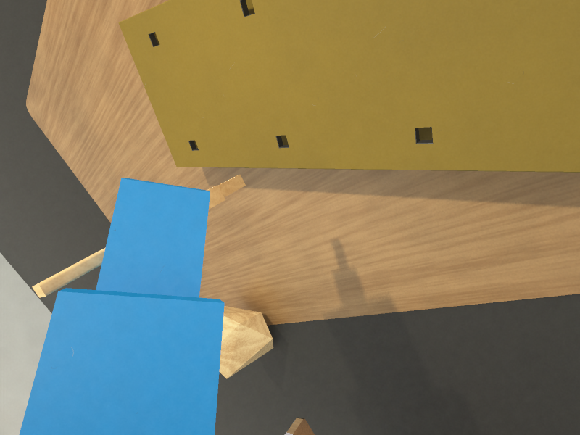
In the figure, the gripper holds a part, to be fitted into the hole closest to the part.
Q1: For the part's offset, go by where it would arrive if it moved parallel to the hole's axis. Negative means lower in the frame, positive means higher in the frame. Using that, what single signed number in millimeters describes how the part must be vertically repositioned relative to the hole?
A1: +4.0 mm
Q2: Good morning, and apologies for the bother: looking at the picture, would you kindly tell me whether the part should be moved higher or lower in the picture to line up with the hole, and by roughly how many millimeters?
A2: Higher, by 4.0 mm
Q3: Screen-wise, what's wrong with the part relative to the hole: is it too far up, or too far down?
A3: It's too far down on the screen.
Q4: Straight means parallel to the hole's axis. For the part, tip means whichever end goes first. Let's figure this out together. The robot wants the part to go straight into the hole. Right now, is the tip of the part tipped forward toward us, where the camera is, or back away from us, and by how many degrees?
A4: Back away from us, 2 degrees.
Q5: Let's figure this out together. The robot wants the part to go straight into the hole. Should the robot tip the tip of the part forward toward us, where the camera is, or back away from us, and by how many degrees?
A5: Forward toward us, 2 degrees.
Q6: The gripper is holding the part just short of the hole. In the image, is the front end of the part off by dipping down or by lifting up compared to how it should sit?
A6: down
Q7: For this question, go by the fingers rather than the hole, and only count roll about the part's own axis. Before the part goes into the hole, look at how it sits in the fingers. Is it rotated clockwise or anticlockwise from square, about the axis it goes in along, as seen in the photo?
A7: It's rotated clockwise from square.
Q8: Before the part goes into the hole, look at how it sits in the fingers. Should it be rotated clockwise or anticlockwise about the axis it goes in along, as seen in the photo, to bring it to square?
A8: It should be rotated anticlockwise.
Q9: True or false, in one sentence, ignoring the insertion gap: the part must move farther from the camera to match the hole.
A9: False, it must not move farther from the camera.
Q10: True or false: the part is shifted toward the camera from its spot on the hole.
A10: False
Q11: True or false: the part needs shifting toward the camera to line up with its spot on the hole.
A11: True
